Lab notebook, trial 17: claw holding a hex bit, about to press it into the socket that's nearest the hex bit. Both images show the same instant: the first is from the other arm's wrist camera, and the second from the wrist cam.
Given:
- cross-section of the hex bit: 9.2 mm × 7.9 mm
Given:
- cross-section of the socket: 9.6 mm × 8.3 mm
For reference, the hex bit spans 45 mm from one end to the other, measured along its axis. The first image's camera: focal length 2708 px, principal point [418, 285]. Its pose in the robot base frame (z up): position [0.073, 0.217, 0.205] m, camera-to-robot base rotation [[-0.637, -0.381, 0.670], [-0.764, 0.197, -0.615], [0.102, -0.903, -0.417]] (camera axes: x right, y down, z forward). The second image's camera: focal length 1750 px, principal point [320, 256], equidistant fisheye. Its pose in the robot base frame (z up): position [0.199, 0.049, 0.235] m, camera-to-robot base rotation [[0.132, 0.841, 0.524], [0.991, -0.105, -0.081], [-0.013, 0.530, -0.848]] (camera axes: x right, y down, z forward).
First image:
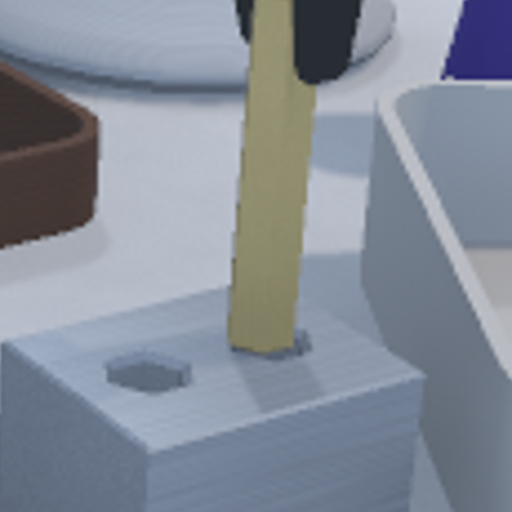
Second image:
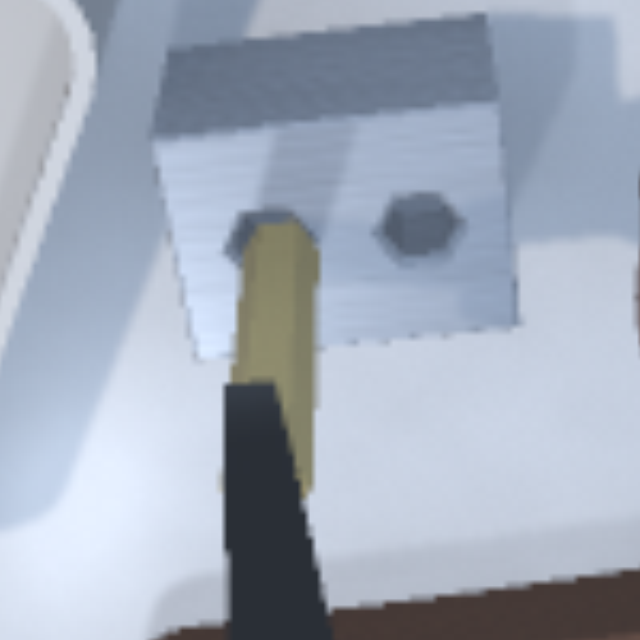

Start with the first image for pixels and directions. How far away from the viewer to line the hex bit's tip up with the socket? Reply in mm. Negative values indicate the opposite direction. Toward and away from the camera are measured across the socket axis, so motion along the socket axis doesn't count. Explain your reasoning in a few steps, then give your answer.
The first image: tip at [259, 340], socket at [269, 340]
The second image: tip at [281, 248], socket at [270, 246]
Let g be the gap along the axis, d the offset away from the first image's camera, and s the offset to the right in the first image
s ≈ -1.2 mm
In the first image it looks -0.1 mm out along the axis: 0.9 g + 0.44 d = -0.1
In the second image it looks 0.2 mm out along the axis: 0.53 g + 0.76 d - 0.39 s = 0.2
Solving: g = 0.1 mm, d = -0.4 mm
Final answer: 0.4

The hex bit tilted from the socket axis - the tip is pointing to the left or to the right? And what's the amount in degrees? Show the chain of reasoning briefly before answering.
Tip at [259, 340]
30 mm back along its center line: [279, 113]
If it were straight, that would be at [279, 113]
The difference has a component of 0.0 px to the left
At about 8.44 px/mm, that's 0.0 / 8.44 = 0.0 mm
Its back end leans asin(0.0 / 30) = 0° that way
Final answer: 0°

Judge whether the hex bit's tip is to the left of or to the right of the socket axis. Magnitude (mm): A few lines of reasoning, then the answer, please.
Tip at [259, 340], socket at [269, 340]
Gap along the axis ≈ 0.2 mm
Pushed straight in, it lands at [259, 341]
Its miss has a component of 9.9 px to the left
Scale that way ≈ 8.12 px/mm
Offset = 9.9 / 8.12 = 1.2 mm
Final answer: Left, 1.2 mm
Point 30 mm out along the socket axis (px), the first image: [289, 114]
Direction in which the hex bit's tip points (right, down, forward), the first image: [-0.10, 0.90, 0.42]
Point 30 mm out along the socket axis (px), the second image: [260, 395]
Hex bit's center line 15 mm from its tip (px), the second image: [276, 319]
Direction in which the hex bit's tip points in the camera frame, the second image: [0.01, -0.53, 0.85]
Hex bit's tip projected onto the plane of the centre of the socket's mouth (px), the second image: [281, 248]

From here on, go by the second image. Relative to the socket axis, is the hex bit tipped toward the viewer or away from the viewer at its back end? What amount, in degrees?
0°
